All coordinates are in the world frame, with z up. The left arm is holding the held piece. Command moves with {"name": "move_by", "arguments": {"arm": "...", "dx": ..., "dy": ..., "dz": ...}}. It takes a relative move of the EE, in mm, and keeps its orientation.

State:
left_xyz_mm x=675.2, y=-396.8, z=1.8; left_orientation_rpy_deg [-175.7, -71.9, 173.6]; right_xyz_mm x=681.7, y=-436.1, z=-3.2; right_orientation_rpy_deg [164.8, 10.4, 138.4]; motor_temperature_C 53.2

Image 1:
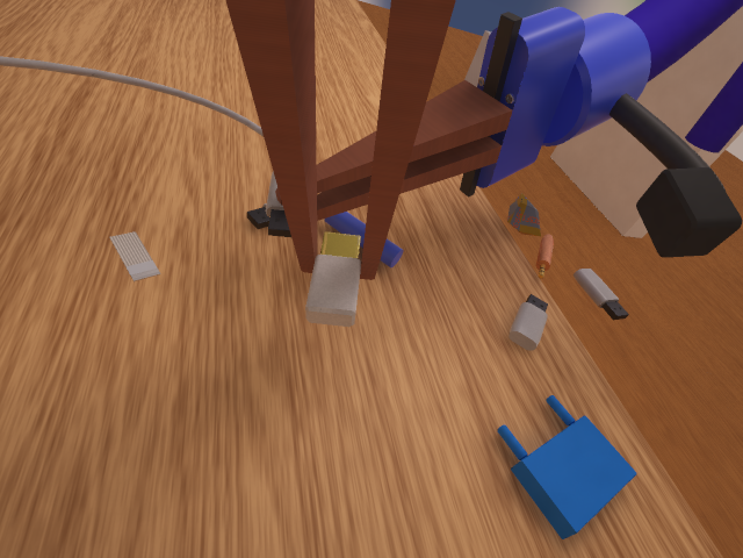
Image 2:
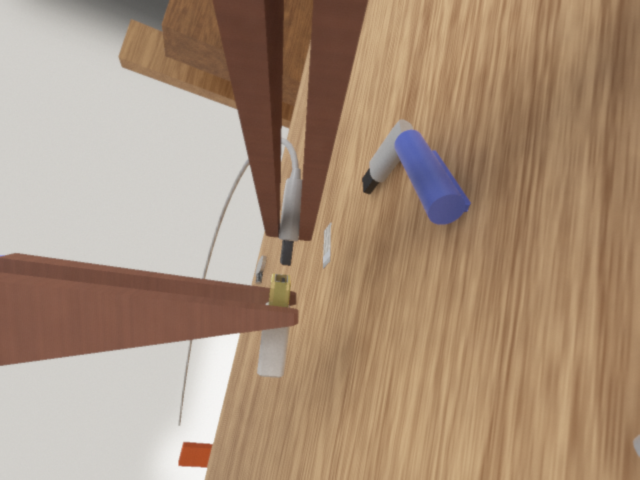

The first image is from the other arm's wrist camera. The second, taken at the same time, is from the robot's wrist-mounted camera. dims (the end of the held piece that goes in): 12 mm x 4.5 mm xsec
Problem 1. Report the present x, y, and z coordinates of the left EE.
x=675.2, y=-396.8, z=1.8
